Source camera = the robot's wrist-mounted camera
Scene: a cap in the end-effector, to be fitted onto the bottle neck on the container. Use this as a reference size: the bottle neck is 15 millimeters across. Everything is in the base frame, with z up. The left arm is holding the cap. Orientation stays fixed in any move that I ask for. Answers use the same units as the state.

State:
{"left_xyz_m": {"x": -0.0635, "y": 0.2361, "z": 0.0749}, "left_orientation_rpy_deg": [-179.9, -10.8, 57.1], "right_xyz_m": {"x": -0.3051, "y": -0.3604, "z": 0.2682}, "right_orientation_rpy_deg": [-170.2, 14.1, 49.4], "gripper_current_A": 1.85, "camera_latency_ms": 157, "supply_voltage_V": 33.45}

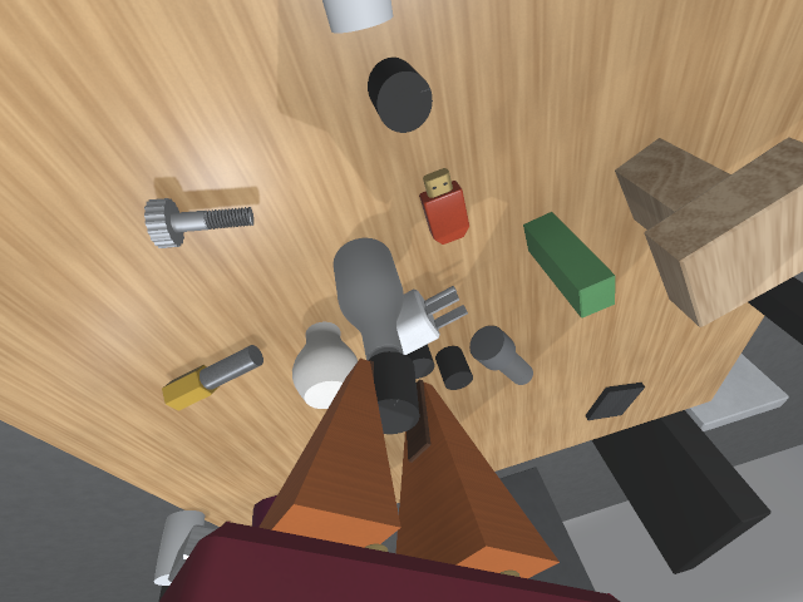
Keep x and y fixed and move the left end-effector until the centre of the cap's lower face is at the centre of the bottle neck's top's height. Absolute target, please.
{"x": -0.0635, "y": 0.2361, "z": 0.0687}
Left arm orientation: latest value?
[-179.9, -10.8, 57.1]
